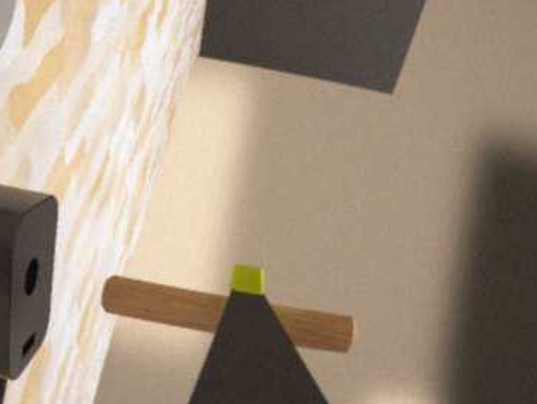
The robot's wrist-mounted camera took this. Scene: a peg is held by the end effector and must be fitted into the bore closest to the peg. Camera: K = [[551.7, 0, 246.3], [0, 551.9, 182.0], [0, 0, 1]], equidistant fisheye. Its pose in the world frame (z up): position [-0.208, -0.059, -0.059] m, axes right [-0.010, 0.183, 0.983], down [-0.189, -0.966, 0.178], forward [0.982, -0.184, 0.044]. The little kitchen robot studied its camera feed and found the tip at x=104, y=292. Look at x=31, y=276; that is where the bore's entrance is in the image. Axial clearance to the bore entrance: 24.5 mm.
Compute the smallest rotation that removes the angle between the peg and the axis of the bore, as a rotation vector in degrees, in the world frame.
[0, 0, 0]
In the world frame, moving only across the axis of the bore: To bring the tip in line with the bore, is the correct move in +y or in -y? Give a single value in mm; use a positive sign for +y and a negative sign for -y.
0.0
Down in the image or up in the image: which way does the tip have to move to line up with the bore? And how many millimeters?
0.0 mm
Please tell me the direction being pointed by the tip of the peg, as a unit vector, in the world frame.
[0.00, 0.00, -1.00]
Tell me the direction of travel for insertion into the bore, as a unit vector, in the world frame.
[0.00, 0.00, -1.00]
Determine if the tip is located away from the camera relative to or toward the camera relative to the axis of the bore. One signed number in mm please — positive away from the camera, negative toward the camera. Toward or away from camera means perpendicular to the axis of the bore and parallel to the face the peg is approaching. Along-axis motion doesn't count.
0.1
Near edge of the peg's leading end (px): x=102, y=292
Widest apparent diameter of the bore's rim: 40 px
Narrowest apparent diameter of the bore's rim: 12 px
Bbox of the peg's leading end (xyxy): [101, 279, 108, 306]
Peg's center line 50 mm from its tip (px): x=262, y=321
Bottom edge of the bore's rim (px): x=28, y=296
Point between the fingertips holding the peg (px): x=239, y=309
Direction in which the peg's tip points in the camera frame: [-0.98, -0.18, -0.04]
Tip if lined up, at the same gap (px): x=104, y=292
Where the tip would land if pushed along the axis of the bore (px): x=31, y=276
